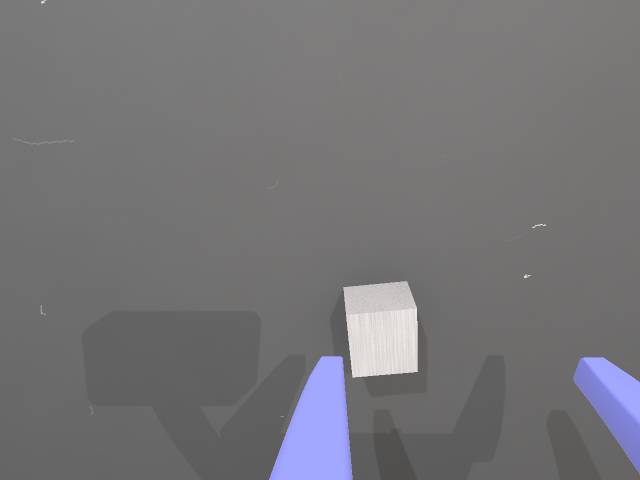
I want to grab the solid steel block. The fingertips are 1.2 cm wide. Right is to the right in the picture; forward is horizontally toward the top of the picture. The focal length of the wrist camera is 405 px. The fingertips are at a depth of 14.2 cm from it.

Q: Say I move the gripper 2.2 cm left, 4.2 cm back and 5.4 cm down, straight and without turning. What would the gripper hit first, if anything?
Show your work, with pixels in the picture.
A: Path of the gripper's tip: (459, 368) to (371, 355)
Height above the table: 4.8 cm to -0.5 cm
After 6.6 cm, a finger hits the table at (467, 363).
Answer: The table

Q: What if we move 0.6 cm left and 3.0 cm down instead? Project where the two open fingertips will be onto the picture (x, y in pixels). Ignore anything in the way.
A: (323, 315) and (520, 316)

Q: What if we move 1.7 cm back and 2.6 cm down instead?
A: (338, 354) and (531, 355)
